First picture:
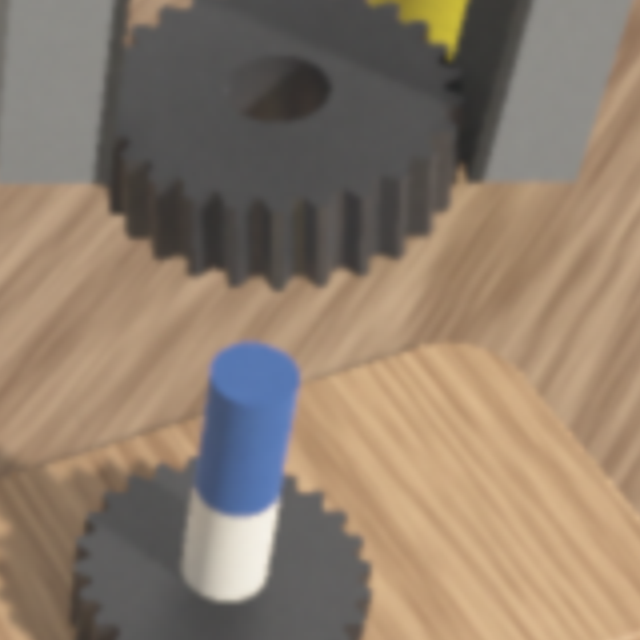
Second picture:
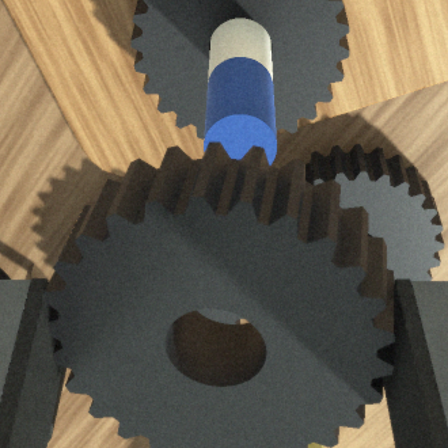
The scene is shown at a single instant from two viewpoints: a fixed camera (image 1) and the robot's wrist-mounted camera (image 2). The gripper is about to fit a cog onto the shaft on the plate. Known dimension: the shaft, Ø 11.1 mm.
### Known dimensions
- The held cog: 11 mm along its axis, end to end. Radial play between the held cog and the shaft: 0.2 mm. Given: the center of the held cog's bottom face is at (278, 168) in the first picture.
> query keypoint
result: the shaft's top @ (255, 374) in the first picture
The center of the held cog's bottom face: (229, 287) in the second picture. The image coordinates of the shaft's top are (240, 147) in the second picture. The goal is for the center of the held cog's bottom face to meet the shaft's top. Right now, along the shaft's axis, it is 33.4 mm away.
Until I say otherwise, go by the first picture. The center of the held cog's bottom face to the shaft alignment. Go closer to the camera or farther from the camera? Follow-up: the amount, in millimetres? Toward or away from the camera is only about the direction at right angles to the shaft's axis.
farther, 0.9 mm

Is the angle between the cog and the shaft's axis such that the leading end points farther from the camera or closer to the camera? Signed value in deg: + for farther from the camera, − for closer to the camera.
1

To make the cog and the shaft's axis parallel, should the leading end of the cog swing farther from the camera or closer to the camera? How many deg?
closer, 1°

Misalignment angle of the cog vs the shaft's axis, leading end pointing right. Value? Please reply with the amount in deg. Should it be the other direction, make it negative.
7

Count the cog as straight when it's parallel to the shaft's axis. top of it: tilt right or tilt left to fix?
right

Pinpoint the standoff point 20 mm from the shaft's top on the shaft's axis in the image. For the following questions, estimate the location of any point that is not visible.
(274, 252)

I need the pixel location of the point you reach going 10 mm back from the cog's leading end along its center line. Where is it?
(278, 98)

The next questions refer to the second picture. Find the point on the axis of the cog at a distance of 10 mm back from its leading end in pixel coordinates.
(217, 341)

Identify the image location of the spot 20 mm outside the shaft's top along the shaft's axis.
(240, 222)

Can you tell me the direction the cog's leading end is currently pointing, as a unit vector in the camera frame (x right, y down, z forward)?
[0.12, -0.61, 0.78]

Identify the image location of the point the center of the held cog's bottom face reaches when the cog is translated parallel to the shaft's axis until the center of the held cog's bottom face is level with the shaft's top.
(231, 151)

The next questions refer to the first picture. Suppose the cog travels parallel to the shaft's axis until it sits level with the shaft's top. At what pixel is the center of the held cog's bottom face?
(245, 378)
